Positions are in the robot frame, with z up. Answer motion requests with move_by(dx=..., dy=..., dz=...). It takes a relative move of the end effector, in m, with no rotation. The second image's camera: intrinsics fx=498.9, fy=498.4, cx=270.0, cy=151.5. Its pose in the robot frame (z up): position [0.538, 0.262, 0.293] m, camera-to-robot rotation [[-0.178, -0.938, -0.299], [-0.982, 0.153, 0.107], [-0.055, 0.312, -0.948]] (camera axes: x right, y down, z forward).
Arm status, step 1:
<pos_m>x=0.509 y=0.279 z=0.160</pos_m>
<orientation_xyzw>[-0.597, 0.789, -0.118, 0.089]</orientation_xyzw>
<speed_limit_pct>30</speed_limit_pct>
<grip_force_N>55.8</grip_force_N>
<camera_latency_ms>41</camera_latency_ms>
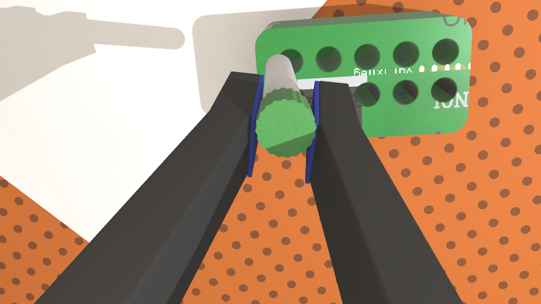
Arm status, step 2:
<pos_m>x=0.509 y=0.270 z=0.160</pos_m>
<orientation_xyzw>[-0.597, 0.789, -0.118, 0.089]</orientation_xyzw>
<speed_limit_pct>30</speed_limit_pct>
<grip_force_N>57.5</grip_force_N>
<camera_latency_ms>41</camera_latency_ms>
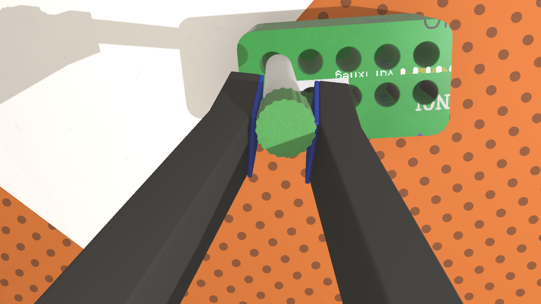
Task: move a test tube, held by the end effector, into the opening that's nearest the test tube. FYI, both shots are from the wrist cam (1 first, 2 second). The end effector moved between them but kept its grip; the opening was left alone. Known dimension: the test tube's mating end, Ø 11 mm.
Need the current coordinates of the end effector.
x=0.509 y=0.270 z=0.160
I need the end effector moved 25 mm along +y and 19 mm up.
move_by(dx=0.000, dy=0.025, dz=0.019)
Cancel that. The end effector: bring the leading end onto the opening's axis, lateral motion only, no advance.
move_by(dx=-0.002, dy=0.005, dz=0.000)
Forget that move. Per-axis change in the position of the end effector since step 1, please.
x=0.000 y=-0.009 z=0.000
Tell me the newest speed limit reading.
30%
